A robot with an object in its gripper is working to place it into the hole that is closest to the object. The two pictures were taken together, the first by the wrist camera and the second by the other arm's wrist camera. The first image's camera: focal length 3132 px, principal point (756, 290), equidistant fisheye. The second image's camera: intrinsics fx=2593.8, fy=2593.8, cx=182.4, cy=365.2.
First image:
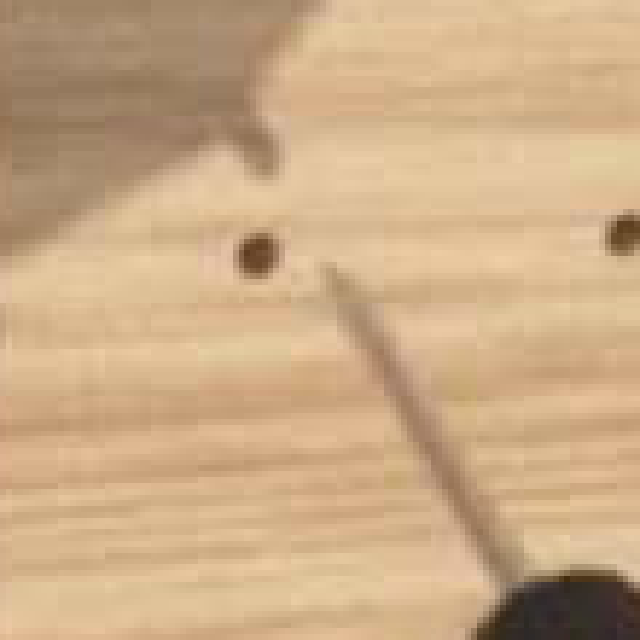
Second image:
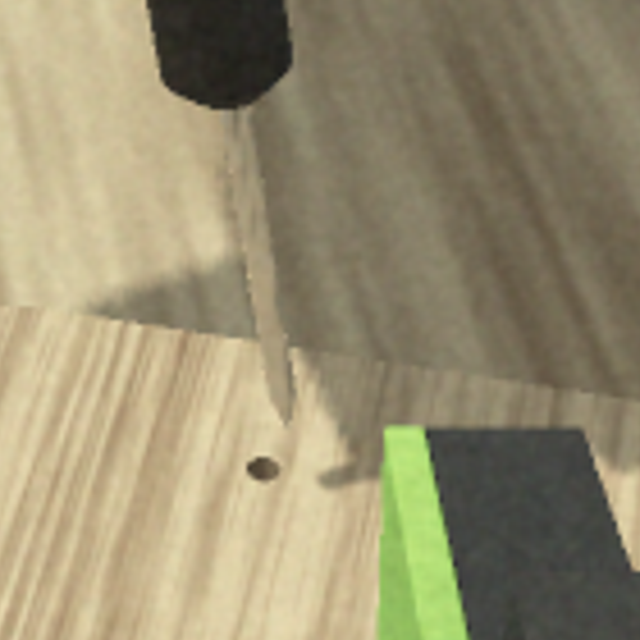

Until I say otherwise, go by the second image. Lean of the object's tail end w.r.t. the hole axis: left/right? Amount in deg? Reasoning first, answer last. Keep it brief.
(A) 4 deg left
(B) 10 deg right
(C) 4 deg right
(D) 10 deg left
Tip at (288, 427)
30 mm back along its center line: (230, 84)
If it were straight, that would be at (311, 98)
The difference has a component of 82.5 px left
At about 15.41 px/mm, that's 82.5 / 15.41 = 5.4 mm
Its tail end leans asin(5.4 / 30) = 10° that way, so its tip points right
Answer: D
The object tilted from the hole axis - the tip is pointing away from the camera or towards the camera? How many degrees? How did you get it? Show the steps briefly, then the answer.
If it were straight, the object would be seen about 45° from end-on
It's seen about 49° from end-on
Its tail end leans 49 - 45 = 4° away from the camera, so its tip points towards the camera
Answer: 4 deg towards
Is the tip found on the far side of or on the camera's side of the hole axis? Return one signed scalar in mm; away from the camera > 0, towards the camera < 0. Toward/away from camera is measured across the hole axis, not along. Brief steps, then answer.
The second image: tip at (288, 427), hole at (263, 469)
The first image: tip at (325, 262), hole at (259, 256)
Let g be the gap along the axis, d the offset away from the second image's camera, and s the offset to the right in the second image
s ≈ 1.6 mm
In the second image it looks 3.1 mm out along the axis: 0.7 g + 0.72 d = 3.1
In the first image it looks 2.5 mm out along the axis: 0.47 g - 0.54 d - 0.7 s = 2.5
Solving: g = 6.0 mm, d = -1.5 mm
Answer: -1.5
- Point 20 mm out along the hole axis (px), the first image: (406, 406)
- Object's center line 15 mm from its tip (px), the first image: (426, 431)
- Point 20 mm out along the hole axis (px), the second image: (276, 268)
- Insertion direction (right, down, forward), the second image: [-0.02, 0.72, 0.69]
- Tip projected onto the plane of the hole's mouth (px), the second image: (284, 484)
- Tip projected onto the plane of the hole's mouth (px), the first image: (284, 222)
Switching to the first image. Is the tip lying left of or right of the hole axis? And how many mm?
1.5 mm right
